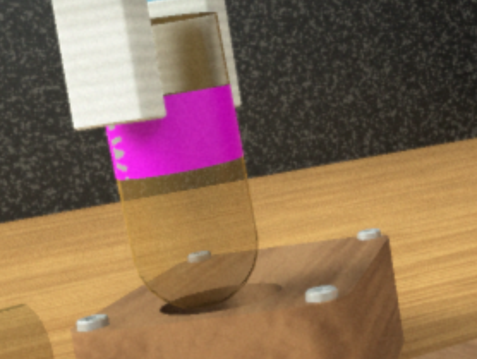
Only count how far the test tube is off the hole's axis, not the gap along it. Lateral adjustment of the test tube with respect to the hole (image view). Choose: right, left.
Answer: Right
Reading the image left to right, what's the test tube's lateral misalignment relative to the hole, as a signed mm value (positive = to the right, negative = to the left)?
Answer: -3 mm
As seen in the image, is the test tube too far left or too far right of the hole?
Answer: Too far left
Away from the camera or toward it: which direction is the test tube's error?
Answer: Toward the camera.
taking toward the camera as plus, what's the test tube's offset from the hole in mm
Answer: +6 mm
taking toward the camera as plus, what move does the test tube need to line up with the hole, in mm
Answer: -6 mm
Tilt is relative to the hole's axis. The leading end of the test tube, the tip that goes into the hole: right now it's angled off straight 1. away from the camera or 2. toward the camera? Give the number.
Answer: 1
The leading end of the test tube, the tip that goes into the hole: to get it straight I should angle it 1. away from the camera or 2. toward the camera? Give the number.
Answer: 2
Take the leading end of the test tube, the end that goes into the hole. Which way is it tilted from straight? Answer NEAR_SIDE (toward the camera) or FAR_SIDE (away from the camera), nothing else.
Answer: FAR_SIDE
